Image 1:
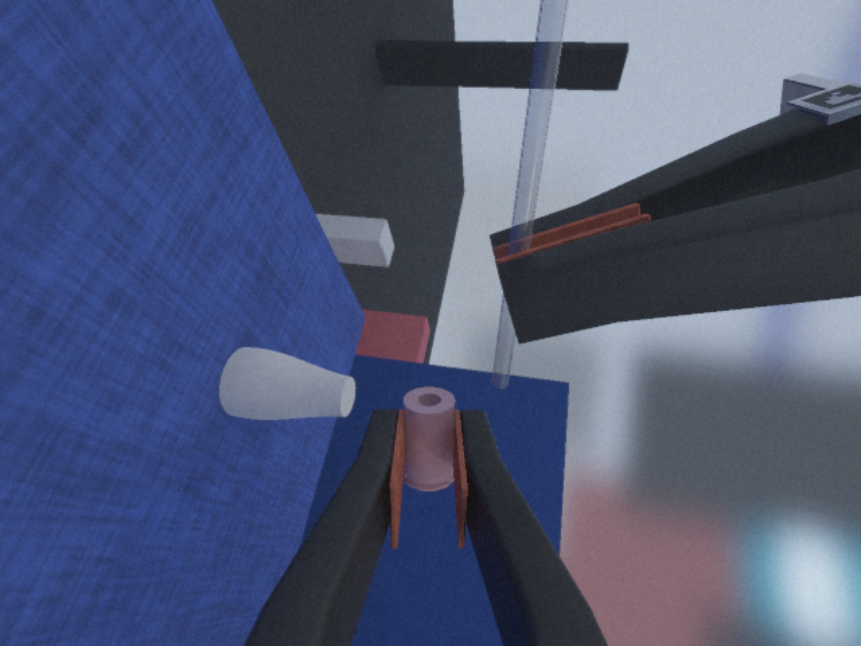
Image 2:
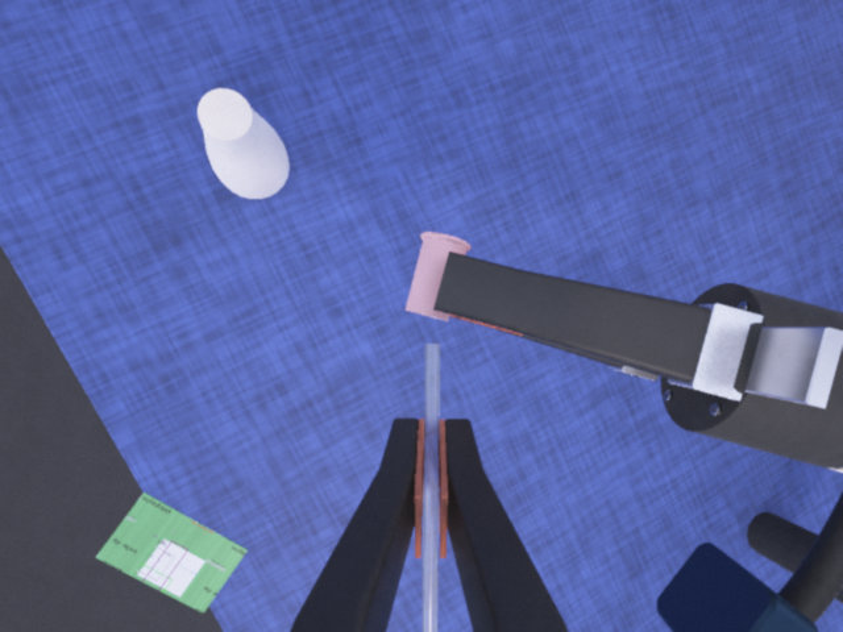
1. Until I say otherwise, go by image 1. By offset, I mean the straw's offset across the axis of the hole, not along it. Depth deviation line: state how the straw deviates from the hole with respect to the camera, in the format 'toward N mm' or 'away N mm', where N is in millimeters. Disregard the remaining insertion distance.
toward 3.1 mm

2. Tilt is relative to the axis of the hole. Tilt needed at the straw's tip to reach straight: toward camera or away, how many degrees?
Toward, 14°

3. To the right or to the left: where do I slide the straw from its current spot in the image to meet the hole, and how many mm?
To the left, 24.6 mm
